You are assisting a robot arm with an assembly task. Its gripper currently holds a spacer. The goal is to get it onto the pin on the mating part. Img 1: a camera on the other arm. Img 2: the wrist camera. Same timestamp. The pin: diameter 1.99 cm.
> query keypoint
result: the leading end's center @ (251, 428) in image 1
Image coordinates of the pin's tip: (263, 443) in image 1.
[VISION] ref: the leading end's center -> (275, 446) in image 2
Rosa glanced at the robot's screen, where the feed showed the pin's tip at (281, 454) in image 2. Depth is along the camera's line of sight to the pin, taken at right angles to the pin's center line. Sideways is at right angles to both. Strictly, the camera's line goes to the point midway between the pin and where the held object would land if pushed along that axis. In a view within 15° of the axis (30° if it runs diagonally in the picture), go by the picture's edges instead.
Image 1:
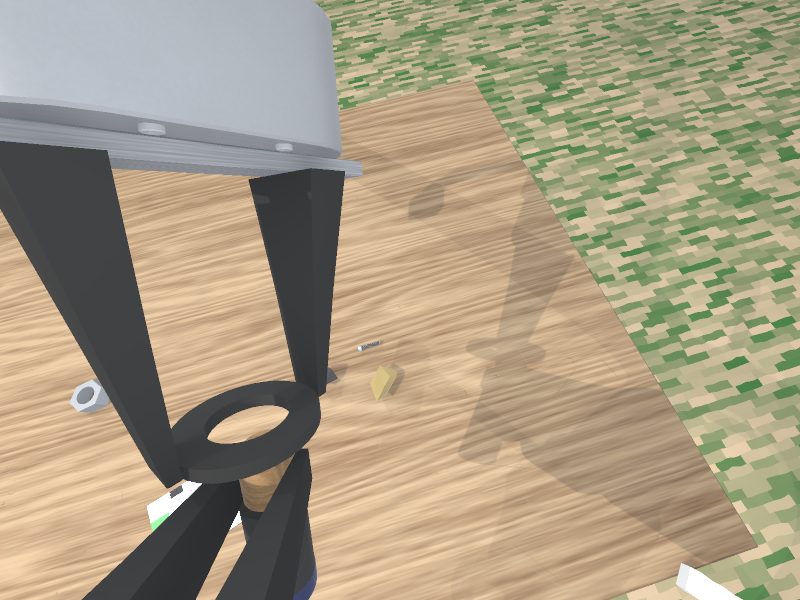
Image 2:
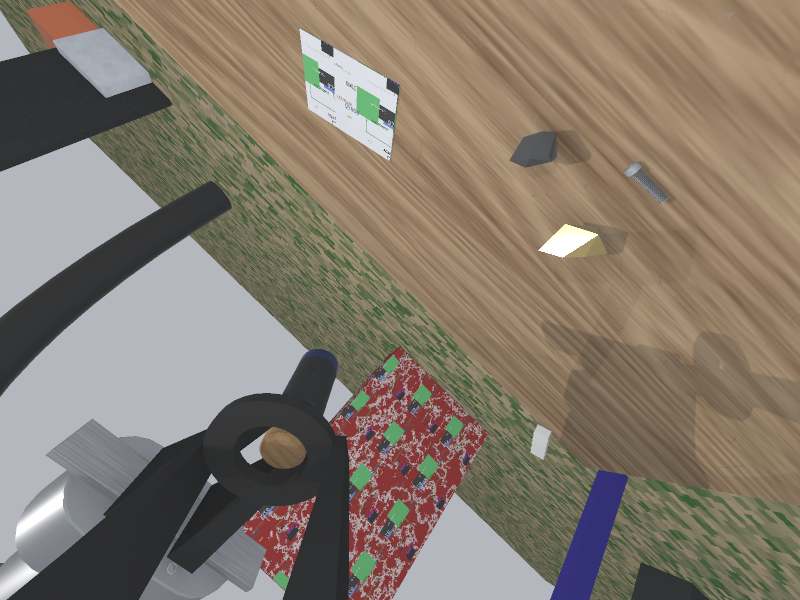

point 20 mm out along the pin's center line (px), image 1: (255, 395)
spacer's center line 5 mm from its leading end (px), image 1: (248, 416)
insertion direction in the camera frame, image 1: [0.03, 0.96, 0.28]
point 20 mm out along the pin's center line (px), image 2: (262, 497)
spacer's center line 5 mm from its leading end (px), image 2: (270, 456)
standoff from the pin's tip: 0.0034 m
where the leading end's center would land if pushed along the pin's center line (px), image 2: (277, 440)
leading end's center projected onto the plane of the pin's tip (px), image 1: (252, 435)

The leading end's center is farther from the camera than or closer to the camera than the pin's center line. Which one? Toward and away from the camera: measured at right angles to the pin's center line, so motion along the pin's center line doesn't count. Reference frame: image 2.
closer

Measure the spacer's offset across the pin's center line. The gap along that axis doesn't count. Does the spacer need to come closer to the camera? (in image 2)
No.

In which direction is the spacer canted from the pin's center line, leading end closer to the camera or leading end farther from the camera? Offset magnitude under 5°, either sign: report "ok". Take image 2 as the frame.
ok

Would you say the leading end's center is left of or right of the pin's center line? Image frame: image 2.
left

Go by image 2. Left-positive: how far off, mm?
3.5 mm
